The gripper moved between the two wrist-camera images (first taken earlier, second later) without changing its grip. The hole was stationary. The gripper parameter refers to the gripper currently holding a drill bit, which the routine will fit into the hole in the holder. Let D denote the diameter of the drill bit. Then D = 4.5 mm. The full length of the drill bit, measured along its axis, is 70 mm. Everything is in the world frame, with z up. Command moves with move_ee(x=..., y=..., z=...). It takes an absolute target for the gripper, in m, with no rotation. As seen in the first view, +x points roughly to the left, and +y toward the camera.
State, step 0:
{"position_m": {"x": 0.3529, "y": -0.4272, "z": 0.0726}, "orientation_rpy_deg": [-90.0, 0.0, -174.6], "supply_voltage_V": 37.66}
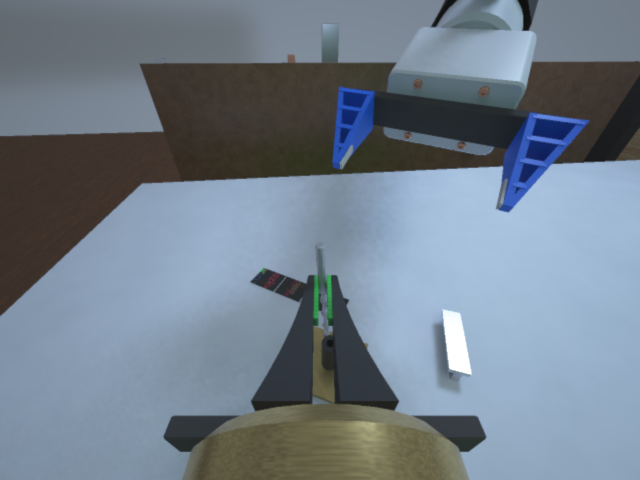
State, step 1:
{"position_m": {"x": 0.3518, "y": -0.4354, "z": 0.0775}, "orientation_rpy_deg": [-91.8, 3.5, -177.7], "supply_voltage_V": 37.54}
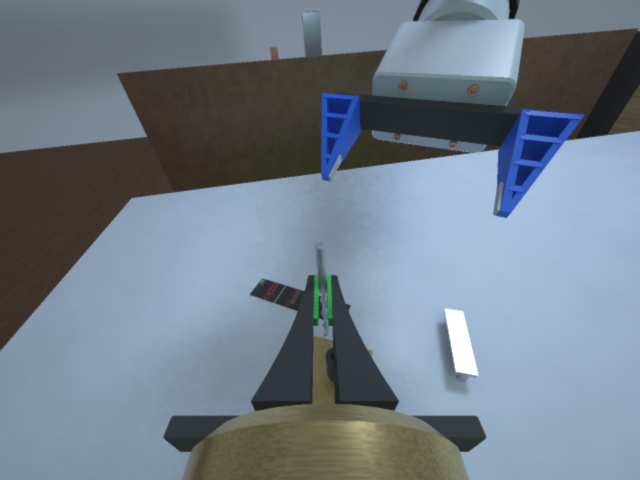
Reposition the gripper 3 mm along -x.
move_ee(x=0.3488, y=-0.4354, z=0.0775)
